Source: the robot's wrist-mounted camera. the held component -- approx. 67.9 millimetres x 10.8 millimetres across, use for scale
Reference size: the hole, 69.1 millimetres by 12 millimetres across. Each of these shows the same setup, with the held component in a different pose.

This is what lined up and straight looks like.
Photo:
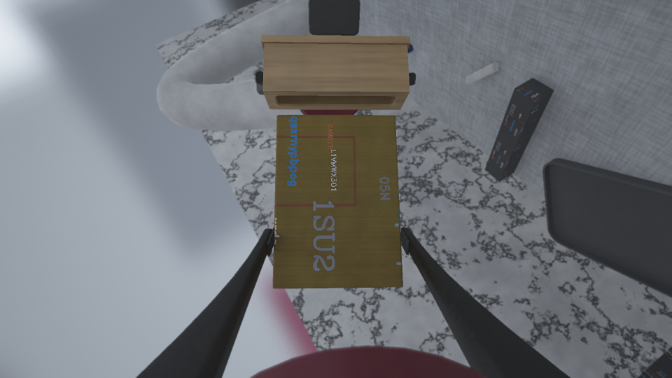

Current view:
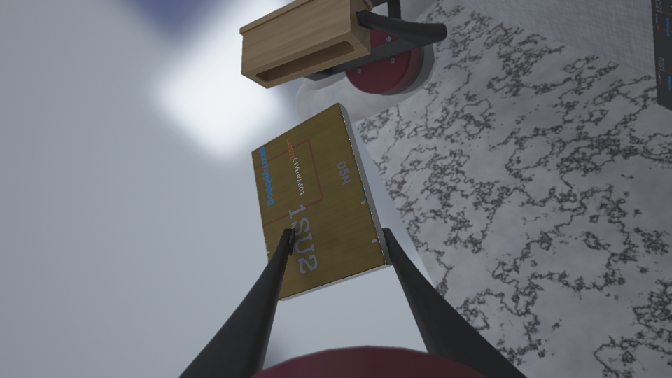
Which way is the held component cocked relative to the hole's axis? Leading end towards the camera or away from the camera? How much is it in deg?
14° away

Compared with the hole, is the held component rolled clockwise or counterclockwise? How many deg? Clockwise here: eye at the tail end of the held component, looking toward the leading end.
3° clockwise

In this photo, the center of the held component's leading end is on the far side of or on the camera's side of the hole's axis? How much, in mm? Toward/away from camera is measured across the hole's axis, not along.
9.7 mm to the far side

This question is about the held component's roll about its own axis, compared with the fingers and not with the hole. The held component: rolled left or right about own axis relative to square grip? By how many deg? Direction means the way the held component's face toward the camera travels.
32° left
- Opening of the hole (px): (302, 64)
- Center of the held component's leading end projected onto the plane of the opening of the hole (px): (297, 72)

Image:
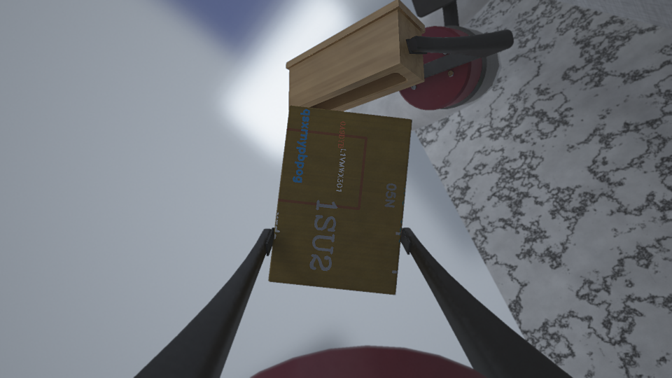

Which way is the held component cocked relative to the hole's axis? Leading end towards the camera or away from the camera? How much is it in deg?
6° towards

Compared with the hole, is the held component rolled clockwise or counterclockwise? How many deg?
43° clockwise

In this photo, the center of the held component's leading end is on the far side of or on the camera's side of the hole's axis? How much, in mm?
4.7 mm to the camera's side

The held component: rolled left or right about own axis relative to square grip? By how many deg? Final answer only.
0°
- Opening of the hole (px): (350, 97)
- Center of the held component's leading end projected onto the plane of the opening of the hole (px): (350, 93)

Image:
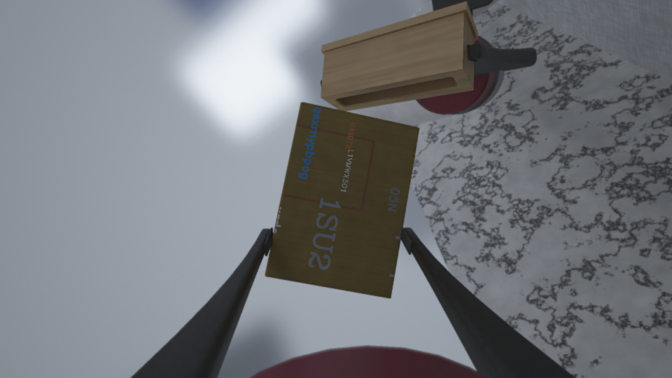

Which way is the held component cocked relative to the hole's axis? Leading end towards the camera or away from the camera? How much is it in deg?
2° towards

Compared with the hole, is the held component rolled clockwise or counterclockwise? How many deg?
39° clockwise

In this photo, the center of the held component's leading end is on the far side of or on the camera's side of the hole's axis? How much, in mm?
2.5 mm to the far side

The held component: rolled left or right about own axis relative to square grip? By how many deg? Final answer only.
4° right
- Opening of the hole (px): (392, 93)
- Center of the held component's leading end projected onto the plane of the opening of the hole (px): (361, 94)
